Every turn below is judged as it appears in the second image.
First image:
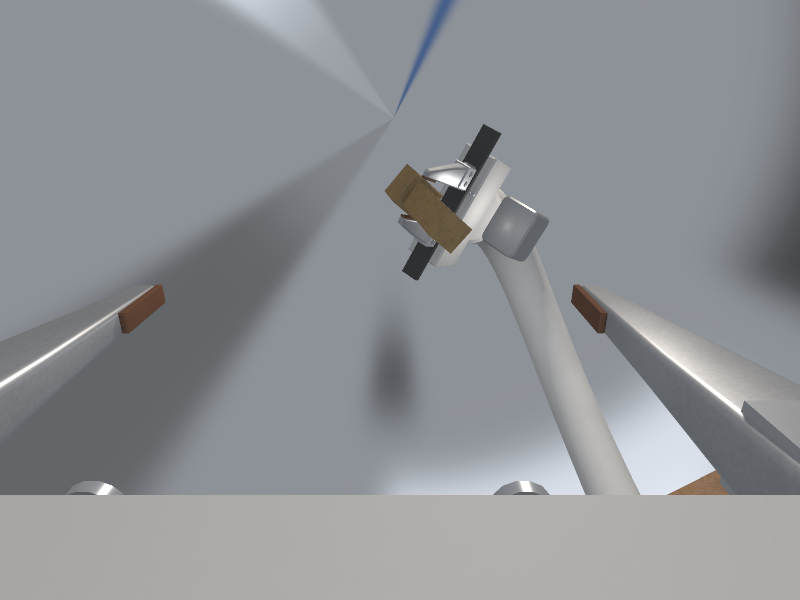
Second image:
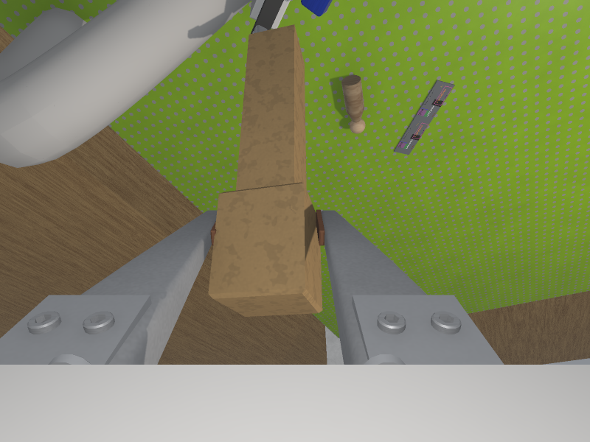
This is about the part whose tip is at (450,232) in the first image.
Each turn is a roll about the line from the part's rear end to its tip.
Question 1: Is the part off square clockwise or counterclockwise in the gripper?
counterclockwise
